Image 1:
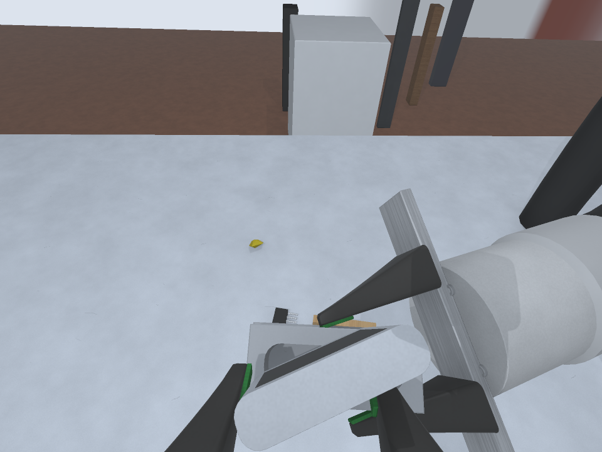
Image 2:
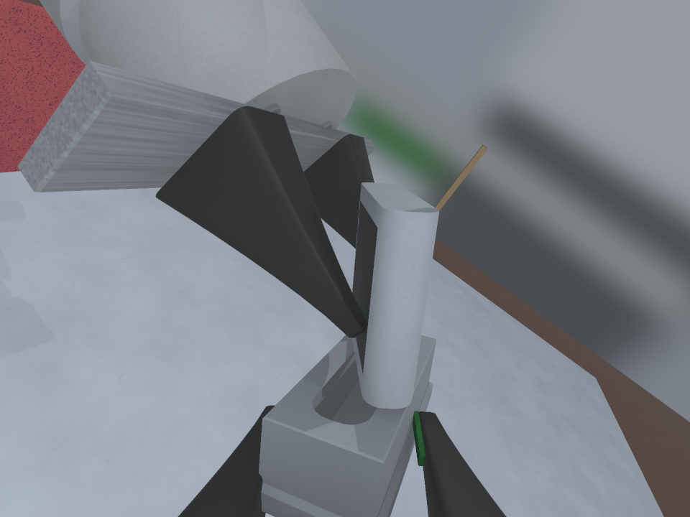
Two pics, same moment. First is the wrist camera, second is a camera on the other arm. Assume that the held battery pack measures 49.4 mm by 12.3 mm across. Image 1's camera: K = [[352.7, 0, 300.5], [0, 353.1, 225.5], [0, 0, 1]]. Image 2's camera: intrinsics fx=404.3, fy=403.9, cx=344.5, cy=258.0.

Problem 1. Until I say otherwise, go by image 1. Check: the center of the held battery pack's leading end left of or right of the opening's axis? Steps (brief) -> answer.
Leading end at (318, 366), opening at (333, 367)
Gap along the axis ≈ 2.2 mm
Pushed straight in, it lands at (318, 366)
Its miss has a component of 15.0 px left
Scale that way ≈ 2.72 px/mm
Offset = 15.0 / 2.72 = 5.5 mm
So: left
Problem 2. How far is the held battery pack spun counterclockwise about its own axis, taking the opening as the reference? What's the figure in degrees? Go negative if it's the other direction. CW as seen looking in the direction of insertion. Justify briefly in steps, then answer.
Across its leading end, its midline runs from (254, 395) to (379, 339)
Matched to the opening, that would run from (250, 363) to (386, 370)
So it's rolled about 25° counterclockwise
So: 25
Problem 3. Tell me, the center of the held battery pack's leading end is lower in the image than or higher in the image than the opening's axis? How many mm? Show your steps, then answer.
Leading end at (318, 366), opening at (333, 367)
Gap along the axis ≈ 2.2 mm
Pushed straight in, it lands at (318, 366)
Its miss has a component of 0.7 px up in the image
Scale that way ≈ 2.92 px/mm
Offset = 0.7 / 2.92 = 0.2 mm
So: 0.2 mm higher
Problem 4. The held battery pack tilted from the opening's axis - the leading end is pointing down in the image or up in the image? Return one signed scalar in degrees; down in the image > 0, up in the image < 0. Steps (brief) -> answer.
Leading end at (318, 366)
30 mm back along its center line: (328, 376)
If it were straight, that would be at (322, 374)
The difference has a component of 2.2 px down in the image
At about 3.85 px/mm, that's 2.2 / 3.85 = 0.6 mm
Its back end leans asin(0.6 / 30) = 1° that way, so its leading end points up in the image
So: -1
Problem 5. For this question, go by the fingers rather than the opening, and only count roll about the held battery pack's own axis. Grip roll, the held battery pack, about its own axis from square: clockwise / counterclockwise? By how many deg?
25 degrees counterclockwise
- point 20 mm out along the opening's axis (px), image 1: (338, 371)
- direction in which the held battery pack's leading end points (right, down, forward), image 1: [-0.04, 0.29, 0.96]
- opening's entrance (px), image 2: (368, 369)
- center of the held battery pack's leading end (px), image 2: (375, 353)
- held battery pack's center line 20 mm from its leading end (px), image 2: (382, 289)
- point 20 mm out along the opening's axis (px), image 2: (378, 301)
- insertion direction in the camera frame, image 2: [-0.11, 0.96, 0.25]
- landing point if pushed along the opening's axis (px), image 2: (374, 360)
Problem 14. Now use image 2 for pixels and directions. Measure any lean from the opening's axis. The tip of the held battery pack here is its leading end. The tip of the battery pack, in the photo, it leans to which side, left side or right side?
right
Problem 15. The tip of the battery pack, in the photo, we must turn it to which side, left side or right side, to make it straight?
left
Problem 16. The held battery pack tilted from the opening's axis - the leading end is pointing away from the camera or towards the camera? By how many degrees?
3 degrees away
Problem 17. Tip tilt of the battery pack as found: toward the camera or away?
As found, the tip is tilted 3° away from the camera.
